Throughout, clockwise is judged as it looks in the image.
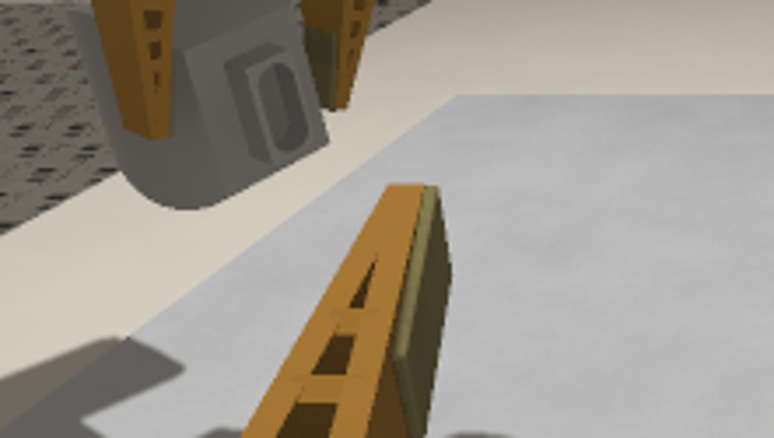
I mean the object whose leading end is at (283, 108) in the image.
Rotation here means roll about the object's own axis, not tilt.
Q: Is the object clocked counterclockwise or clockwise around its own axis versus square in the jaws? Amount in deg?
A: Counterclockwise, 18°
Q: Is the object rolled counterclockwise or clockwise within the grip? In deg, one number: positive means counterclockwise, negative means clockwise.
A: 18
